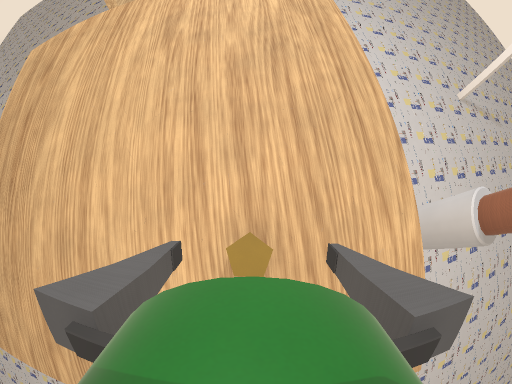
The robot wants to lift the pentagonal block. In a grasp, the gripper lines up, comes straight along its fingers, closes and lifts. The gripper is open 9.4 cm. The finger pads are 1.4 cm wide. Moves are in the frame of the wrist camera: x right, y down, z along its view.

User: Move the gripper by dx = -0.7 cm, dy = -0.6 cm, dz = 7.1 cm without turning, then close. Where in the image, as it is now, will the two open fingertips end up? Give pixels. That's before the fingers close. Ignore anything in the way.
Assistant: (198, 225) and (297, 227)

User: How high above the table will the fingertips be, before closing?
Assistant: 1.9 cm

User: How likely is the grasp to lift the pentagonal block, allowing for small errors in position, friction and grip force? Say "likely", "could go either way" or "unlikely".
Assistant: unlikely
